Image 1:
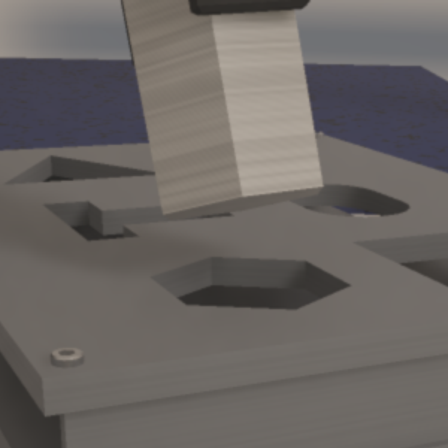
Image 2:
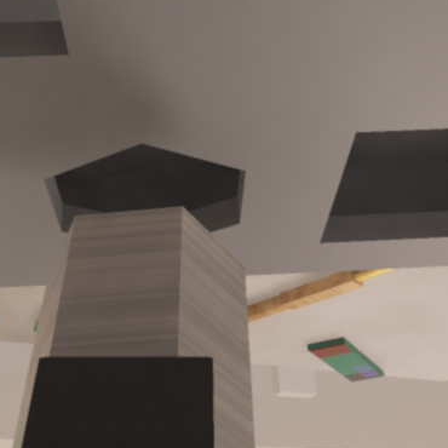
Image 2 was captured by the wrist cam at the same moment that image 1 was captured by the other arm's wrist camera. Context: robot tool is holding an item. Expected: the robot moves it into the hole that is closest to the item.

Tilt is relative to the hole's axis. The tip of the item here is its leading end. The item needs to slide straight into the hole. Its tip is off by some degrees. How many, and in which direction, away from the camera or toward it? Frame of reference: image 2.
19 degrees, away from the camera.
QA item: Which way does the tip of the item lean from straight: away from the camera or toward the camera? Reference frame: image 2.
The tip leans 19° away from the camera.
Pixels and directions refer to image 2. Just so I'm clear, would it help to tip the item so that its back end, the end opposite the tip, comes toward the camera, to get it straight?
No
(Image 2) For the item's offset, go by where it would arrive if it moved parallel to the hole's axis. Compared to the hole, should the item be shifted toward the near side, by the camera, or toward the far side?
Toward the far side, 1.7 mm.
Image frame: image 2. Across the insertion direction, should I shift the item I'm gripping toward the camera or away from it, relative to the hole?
I should shift it away from the camera.
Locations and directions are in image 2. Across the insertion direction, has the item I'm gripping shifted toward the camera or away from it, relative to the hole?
It has shifted toward the camera.
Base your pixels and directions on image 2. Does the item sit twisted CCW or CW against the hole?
It sits twisted 23° CW.
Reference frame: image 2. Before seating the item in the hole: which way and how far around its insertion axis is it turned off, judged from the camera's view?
clockwise 23°
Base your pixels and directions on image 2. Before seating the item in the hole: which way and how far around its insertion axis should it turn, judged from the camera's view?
counterclockwise 23°
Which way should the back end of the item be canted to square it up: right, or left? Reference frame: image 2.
It should be canted right.
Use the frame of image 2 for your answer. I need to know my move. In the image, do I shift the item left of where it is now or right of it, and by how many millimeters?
Right of it, 0.9 mm
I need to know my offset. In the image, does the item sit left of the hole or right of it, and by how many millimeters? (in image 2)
Left of it, 0.9 mm
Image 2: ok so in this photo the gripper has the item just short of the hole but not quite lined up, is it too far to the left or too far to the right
too far to the left
